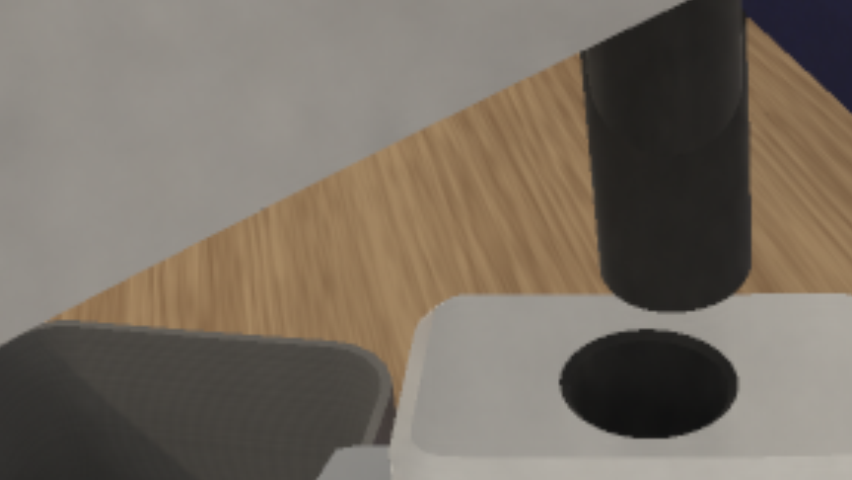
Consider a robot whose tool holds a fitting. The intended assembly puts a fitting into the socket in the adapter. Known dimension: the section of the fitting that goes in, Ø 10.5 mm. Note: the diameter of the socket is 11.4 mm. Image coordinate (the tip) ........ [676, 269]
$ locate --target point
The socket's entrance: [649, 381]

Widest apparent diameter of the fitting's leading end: 143 px
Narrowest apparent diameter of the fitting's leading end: 81 px
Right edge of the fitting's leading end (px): [748, 267]
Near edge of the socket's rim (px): [647, 432]
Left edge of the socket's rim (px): [568, 378]
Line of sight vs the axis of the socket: 52°
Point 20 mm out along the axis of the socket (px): [653, 126]
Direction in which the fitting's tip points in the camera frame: [0.07, 0.87, 0.50]
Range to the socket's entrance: 9.0 cm
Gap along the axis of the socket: 7.5 mm
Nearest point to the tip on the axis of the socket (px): [650, 293]
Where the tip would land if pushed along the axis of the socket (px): [673, 355]

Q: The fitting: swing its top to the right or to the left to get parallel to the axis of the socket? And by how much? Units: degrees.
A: Right, 4°

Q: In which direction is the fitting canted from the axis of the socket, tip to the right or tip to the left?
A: Right

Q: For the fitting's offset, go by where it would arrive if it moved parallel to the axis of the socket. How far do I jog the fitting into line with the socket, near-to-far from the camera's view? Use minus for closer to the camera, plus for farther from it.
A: -3.1 mm

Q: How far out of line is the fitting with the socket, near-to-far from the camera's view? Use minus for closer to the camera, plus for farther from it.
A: +3.1 mm
